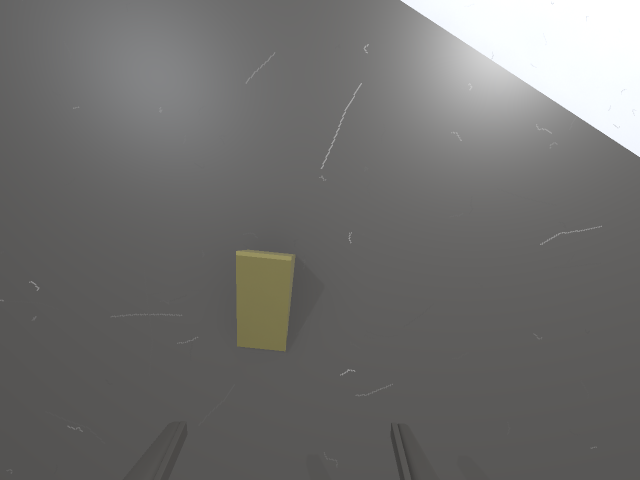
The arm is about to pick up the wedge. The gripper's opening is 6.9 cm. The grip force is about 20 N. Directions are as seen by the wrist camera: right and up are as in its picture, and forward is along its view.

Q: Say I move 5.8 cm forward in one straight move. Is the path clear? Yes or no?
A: Yes

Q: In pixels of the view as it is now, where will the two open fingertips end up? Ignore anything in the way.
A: (223, 376) and (371, 377)

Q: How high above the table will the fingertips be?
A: 3.8 cm
